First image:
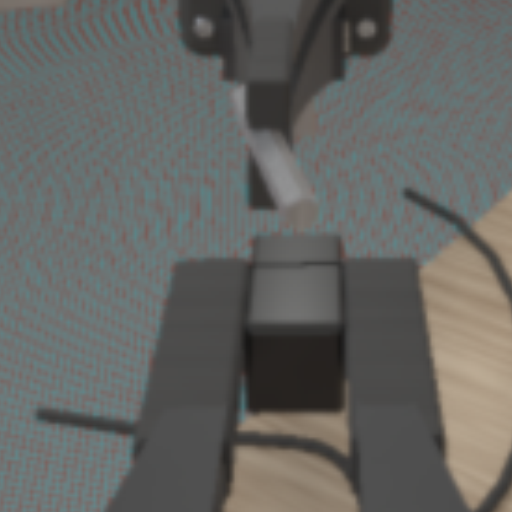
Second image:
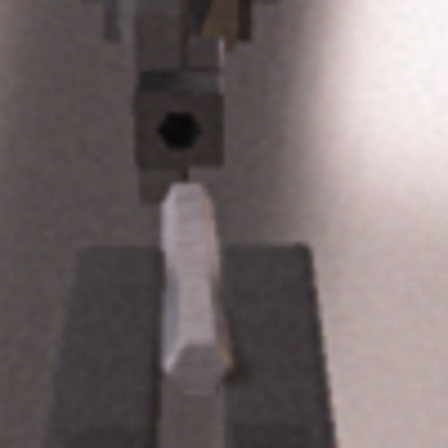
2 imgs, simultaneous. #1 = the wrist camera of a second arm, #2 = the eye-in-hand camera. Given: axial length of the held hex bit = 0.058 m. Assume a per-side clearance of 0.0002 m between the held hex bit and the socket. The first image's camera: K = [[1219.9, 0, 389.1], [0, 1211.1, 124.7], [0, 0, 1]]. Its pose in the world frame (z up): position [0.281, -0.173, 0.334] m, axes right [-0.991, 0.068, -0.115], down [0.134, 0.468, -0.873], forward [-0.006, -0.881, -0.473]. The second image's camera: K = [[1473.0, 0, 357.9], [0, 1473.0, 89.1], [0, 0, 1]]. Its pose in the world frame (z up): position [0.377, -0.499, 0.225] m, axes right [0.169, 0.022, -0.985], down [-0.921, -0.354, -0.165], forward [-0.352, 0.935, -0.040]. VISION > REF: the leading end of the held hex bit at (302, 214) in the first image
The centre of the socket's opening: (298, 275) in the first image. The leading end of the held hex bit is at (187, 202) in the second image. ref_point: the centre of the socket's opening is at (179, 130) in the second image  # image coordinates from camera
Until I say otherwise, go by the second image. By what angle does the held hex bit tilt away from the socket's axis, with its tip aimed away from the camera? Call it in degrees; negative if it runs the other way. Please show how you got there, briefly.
If it were straight, the held hex bit would be seen about 26° from end-on
It's seen about 14° from end-on
Its tail end leans 26 - 14 = 12° nearer to the camera, so its tip points further from the camera
Answer: 12
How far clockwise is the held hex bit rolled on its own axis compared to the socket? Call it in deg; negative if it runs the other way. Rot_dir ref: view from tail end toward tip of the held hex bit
-1
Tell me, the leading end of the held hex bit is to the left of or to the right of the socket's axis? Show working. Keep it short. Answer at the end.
Tip at (187, 202), socket at (179, 130)
Gap along the axis ≈ 22.2 mm
Pushed straight in, it lands at (190, 132)
Its miss has a component of 10.9 px to the right
Scale that way ≈ 7.19 px/mm
Offset = 10.9 / 7.19 = 1.5 mm
Answer: right
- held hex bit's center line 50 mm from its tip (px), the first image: (251, 111)
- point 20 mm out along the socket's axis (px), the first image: (300, 211)
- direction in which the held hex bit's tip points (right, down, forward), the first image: [0.26, 0.32, -0.91]
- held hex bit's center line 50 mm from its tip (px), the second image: (196, 335)
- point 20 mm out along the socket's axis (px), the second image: (175, 193)
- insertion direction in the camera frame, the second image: [-0.09, -0.37, 0.92]
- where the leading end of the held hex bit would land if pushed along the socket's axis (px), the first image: (300, 285)
